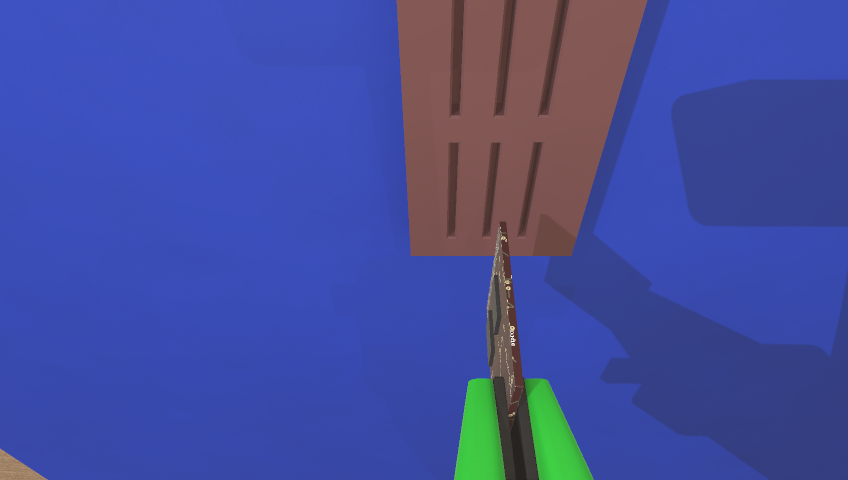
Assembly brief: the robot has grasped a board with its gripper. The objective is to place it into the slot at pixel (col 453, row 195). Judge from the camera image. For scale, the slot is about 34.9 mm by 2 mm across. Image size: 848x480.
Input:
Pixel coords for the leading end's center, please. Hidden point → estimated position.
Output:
(495, 267)

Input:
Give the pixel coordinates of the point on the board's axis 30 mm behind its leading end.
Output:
(503, 365)

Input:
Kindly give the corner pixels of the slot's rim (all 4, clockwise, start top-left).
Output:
(450, 144), (458, 144), (454, 237), (448, 237)

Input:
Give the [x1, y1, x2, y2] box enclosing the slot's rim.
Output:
[448, 144, 458, 237]

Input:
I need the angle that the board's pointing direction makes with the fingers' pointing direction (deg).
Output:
5 deg

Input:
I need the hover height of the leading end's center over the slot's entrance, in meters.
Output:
0.0179 m

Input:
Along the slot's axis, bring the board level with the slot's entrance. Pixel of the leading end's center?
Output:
(490, 221)

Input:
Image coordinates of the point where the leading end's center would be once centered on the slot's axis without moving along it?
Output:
(454, 242)

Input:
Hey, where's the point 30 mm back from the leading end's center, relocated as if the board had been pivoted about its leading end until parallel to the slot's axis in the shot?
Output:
(506, 368)

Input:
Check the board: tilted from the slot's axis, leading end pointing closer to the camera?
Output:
No

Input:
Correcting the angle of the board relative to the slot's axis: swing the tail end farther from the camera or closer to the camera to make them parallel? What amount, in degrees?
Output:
Farther, 2 deg

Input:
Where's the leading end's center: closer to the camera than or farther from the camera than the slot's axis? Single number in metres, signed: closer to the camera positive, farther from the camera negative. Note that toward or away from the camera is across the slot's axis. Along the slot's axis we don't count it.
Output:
-0.0114

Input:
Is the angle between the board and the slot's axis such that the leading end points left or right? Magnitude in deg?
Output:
Right, 1 deg

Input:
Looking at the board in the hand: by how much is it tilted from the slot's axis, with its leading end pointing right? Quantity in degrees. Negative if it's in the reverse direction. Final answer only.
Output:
+1
